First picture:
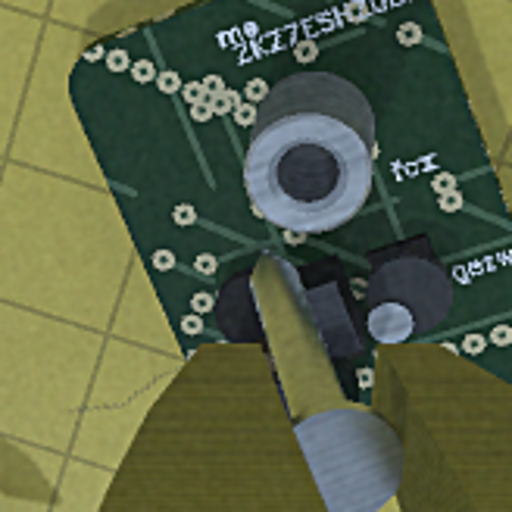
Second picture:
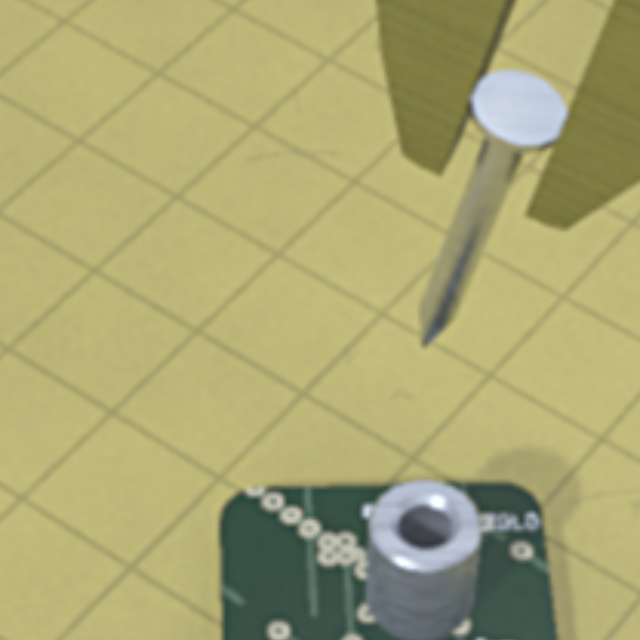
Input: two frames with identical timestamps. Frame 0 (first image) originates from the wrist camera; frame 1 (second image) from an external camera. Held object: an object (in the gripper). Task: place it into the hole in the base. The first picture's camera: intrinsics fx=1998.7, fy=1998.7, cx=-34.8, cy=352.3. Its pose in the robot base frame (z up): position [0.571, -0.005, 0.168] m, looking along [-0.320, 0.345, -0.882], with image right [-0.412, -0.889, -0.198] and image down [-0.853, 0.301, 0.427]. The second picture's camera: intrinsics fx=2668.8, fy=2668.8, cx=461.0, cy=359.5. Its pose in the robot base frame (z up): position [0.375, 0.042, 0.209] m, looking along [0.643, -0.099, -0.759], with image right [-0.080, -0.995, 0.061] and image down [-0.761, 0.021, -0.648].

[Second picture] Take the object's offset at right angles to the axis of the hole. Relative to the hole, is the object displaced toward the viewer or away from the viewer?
Away from the viewer

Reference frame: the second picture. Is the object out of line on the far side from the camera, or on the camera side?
On the far side from the camera, 2.6 mm.

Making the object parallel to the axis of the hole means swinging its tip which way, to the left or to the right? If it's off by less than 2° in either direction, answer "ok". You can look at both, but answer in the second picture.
right

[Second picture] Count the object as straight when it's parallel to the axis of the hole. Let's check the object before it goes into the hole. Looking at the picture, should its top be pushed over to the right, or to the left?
Left

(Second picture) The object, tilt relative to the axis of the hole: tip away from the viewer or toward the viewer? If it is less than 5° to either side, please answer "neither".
neither

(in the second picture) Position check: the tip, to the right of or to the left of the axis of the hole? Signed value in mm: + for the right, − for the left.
-1.4
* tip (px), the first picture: (264, 253)
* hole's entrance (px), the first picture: (307, 175)
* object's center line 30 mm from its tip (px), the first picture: (335, 456)
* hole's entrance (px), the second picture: (425, 522)
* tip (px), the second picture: (423, 345)
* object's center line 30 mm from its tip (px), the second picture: (515, 117)
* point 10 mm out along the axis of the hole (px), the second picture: (431, 454)
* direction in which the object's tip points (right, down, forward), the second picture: [-0.25, 0.58, 0.78]
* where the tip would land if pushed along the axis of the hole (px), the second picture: (411, 498)
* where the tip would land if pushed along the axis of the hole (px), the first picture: (282, 150)

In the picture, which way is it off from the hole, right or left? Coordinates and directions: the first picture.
left
